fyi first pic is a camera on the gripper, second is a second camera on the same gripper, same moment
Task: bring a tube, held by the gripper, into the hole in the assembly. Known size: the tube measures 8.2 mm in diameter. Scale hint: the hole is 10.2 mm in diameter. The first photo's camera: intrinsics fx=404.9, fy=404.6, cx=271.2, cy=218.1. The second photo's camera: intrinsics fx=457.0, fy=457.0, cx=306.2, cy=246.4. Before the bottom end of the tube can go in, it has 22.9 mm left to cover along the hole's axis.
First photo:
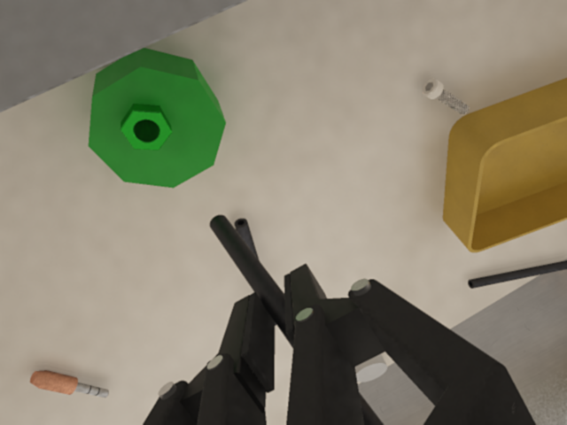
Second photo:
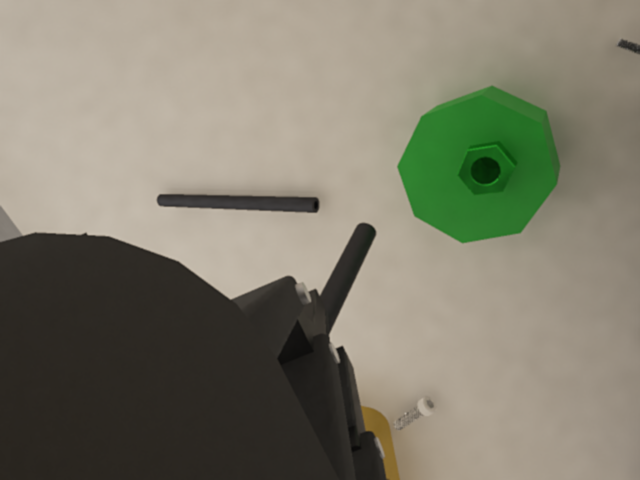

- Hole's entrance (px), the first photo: (146, 131)
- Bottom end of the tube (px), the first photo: (218, 222)
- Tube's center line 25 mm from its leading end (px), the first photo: (243, 256)
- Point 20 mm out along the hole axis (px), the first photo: (148, 157)
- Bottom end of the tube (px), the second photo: (366, 231)
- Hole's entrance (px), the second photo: (484, 171)
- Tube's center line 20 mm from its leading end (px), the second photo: (348, 266)
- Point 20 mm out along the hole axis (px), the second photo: (473, 189)
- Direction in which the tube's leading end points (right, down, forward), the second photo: [0.39, -0.64, 0.67]
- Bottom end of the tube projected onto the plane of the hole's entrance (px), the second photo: (386, 209)
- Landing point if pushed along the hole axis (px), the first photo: (211, 191)
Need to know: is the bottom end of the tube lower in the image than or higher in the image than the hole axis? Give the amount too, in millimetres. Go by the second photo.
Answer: 22.5 mm lower
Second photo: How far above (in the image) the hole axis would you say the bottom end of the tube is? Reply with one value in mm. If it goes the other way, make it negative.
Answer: -22.5
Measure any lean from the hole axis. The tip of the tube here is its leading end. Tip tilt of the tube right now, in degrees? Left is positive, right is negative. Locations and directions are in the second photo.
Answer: +5°
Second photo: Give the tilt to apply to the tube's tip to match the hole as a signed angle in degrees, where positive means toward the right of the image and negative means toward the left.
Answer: +5°
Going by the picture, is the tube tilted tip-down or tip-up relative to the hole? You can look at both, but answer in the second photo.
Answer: tip-up
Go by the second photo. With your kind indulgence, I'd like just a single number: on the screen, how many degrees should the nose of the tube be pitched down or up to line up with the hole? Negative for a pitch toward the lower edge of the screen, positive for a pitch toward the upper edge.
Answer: -14°
